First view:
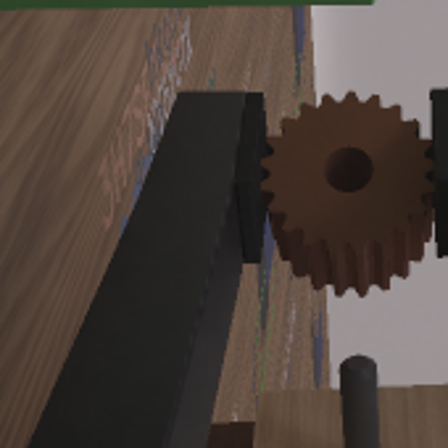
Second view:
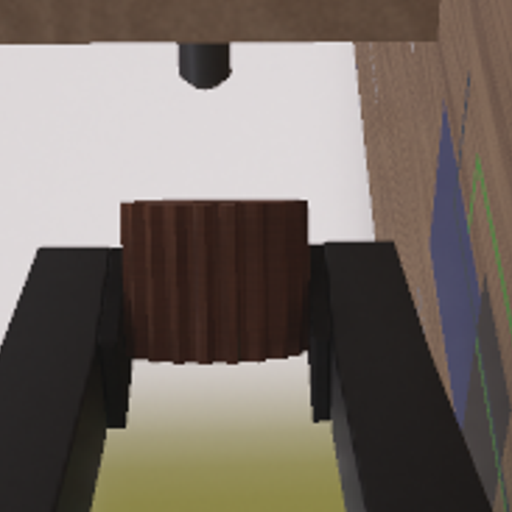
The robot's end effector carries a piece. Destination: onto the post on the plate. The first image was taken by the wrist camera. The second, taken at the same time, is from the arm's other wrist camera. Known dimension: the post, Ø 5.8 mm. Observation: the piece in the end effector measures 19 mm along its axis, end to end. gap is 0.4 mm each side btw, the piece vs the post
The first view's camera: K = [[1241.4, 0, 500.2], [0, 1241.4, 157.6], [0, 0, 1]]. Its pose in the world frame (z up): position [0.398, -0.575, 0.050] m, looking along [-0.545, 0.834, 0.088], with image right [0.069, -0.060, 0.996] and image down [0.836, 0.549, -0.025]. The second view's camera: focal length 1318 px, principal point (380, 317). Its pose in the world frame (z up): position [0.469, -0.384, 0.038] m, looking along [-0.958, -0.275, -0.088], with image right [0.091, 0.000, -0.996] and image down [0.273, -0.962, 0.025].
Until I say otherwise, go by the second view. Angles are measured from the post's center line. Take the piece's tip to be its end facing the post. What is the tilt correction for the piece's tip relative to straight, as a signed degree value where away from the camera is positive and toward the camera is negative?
-29.5°
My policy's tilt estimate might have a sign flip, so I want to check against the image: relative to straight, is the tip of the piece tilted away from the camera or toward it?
The tip is tilted away from the camera.
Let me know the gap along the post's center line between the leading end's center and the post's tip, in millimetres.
20.6
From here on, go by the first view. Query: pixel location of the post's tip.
(357, 362)
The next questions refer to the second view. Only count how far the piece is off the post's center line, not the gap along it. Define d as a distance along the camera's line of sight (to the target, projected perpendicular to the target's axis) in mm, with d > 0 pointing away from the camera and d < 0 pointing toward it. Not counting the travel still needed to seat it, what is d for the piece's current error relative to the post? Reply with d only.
8.6
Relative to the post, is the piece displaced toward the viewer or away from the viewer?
Away from the viewer
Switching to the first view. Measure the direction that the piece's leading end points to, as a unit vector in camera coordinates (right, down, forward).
[-0.08, 0.41, 0.91]
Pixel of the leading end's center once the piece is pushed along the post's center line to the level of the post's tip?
(358, 322)
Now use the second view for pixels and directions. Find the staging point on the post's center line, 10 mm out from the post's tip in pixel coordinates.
(209, 161)
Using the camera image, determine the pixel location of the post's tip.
(205, 83)
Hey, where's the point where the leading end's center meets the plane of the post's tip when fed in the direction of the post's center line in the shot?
(207, 50)
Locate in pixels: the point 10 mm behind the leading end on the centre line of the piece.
(216, 279)
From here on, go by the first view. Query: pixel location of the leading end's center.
(353, 221)
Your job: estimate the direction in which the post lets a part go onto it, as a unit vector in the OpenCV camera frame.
[-0.03, 0.81, 0.59]
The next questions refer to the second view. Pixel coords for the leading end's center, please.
(214, 201)
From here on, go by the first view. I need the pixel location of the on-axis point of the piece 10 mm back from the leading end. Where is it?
(350, 195)
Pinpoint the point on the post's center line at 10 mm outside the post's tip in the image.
(355, 314)
